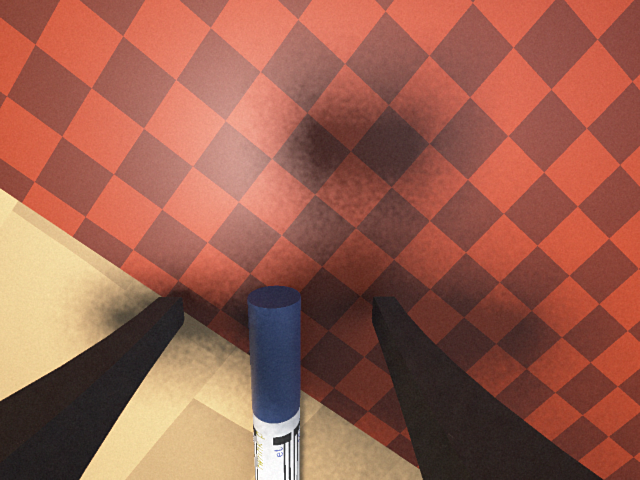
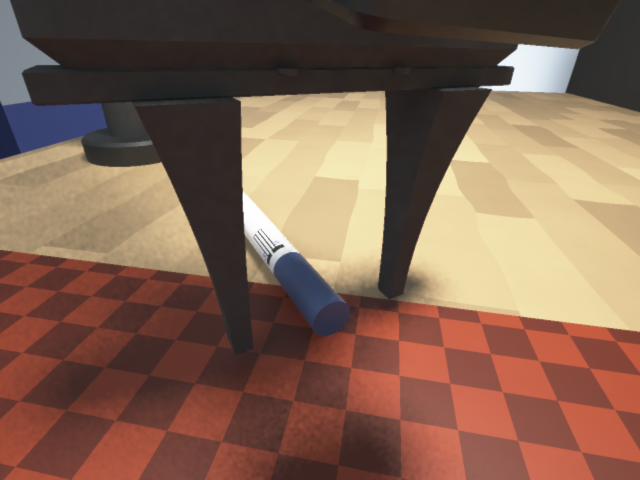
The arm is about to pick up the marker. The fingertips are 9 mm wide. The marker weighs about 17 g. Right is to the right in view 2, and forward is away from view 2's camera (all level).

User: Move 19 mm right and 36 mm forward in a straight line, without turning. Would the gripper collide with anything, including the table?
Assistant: Yes.
